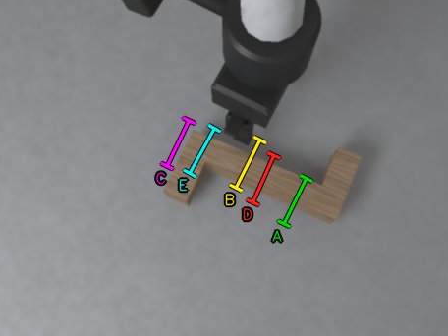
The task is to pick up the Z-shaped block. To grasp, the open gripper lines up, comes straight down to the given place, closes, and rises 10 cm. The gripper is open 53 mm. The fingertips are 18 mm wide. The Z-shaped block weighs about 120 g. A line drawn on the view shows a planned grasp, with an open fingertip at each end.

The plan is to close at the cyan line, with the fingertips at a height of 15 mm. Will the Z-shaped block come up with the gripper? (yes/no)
no
